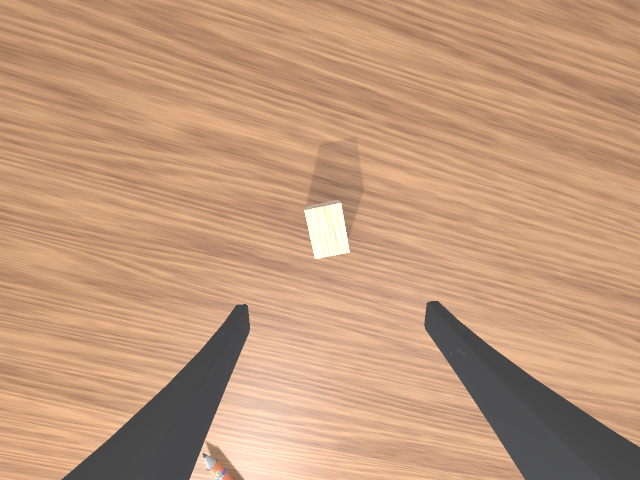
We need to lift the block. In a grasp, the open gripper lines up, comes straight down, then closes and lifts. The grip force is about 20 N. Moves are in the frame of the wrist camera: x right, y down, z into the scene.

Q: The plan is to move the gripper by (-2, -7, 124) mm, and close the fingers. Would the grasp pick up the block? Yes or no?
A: No
